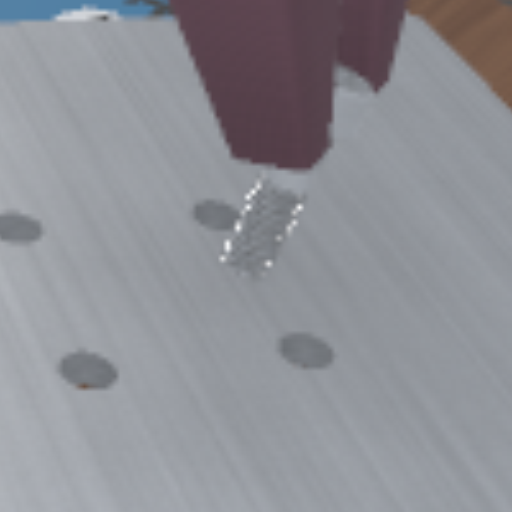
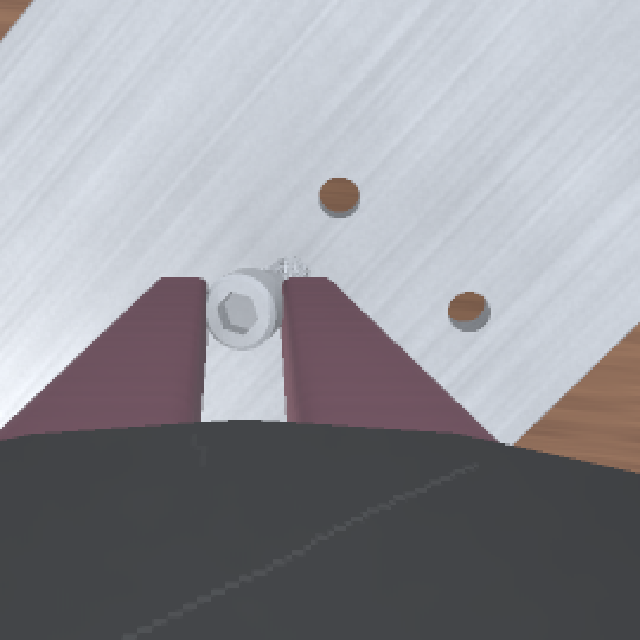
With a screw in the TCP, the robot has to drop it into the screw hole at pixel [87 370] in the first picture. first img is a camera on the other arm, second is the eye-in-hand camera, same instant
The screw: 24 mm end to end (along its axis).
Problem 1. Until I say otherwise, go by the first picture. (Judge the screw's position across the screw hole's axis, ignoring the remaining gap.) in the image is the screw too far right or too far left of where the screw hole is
too far right

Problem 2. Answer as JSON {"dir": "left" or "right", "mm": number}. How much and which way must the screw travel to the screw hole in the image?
{"dir": "left", "mm": 13.6}

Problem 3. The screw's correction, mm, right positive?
-13.6 mm

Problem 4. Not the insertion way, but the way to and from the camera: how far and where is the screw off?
23.5 mm too far from the camera

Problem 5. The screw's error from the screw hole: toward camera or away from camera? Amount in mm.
Away from camera, 23.5 mm.

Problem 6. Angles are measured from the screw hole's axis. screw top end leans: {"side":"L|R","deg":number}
{"side":"R","deg":9}

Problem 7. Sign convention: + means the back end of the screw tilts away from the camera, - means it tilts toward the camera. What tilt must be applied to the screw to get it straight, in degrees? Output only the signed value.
-10
